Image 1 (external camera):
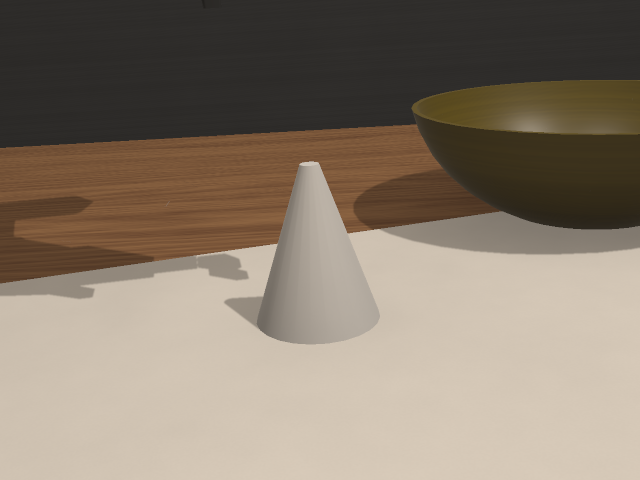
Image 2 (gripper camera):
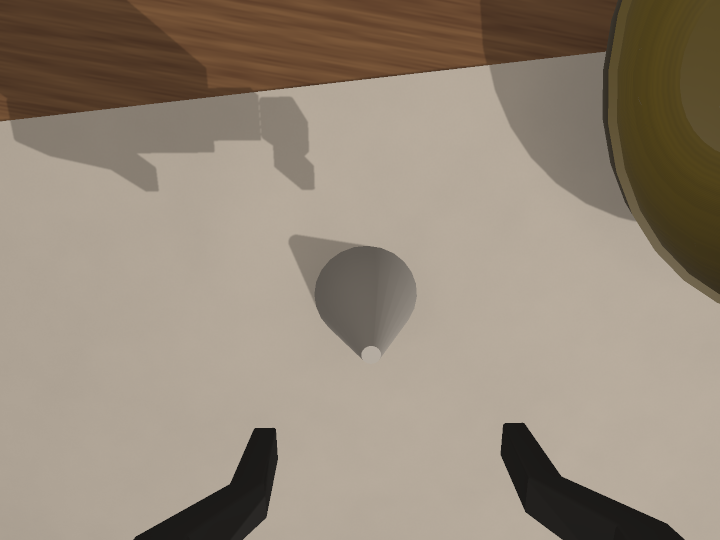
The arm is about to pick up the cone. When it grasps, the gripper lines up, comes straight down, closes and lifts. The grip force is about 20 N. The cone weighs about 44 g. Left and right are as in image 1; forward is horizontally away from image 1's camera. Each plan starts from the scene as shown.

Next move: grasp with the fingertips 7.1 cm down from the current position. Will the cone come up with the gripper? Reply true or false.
true

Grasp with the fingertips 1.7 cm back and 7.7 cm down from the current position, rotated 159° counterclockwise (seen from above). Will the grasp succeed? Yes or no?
No

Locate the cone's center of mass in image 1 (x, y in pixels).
(315, 274)
